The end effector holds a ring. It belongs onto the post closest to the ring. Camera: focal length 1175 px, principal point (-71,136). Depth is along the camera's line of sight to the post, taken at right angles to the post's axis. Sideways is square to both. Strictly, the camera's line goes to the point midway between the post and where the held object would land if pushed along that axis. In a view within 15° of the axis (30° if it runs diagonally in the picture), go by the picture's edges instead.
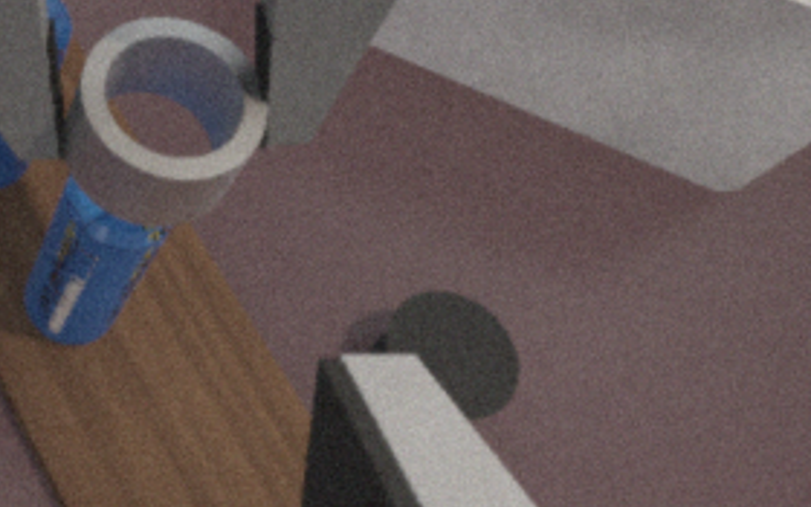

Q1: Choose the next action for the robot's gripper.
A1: It's lined up and straight, so push it straight on.
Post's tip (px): (125,191)
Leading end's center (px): (147,148)
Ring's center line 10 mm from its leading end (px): (162,119)
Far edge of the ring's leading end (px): (179,84)
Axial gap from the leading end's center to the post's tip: 16.8 mm
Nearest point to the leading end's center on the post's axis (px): (147,148)
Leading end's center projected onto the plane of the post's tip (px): (126,191)
